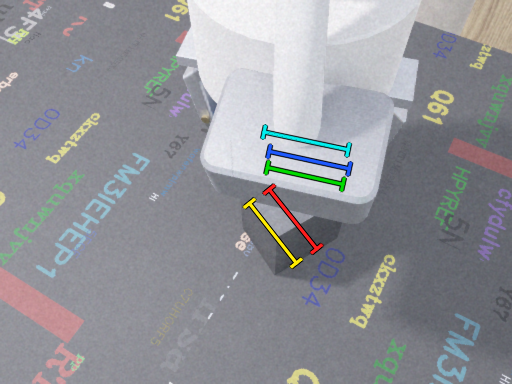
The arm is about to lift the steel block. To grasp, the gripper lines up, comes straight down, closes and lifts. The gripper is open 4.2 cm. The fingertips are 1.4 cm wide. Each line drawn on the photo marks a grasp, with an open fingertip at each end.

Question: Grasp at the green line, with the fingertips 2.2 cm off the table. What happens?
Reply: It slips out as the fingers close.
